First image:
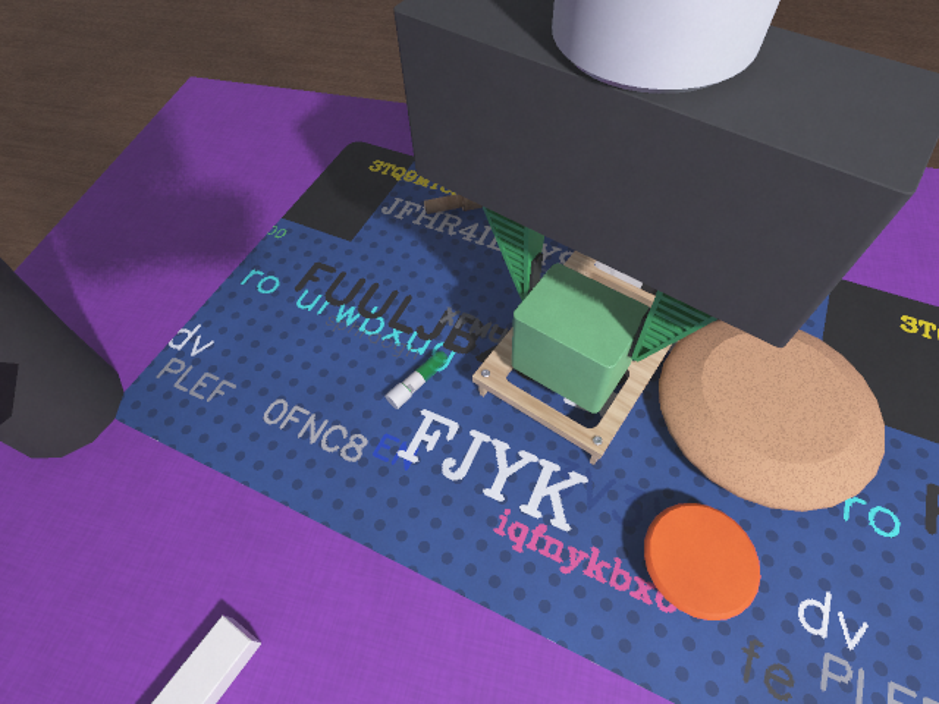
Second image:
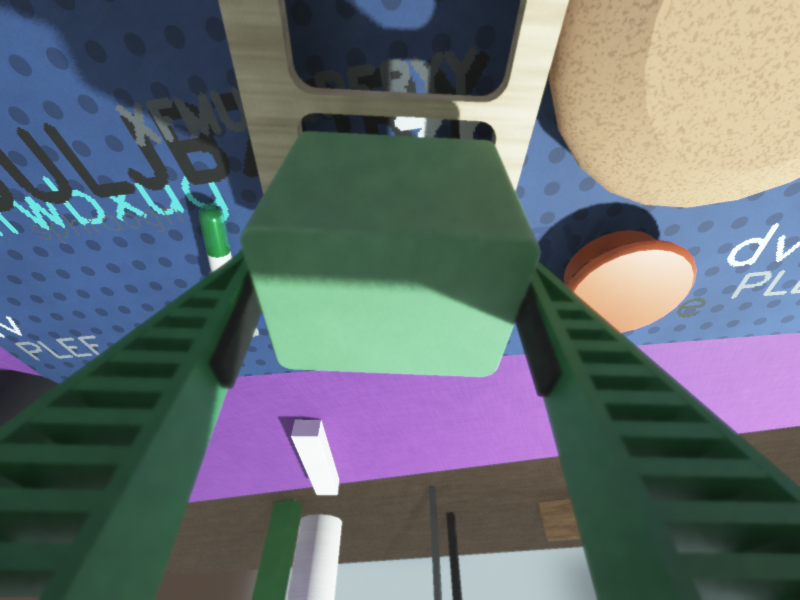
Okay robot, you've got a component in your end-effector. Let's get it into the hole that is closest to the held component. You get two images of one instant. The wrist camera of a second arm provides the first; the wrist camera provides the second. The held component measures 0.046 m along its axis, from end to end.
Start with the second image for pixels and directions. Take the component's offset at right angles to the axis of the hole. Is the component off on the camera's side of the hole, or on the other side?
the camera's side
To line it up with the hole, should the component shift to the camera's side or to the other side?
the other side
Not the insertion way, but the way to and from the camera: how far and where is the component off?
1.2 mm too close to the camera
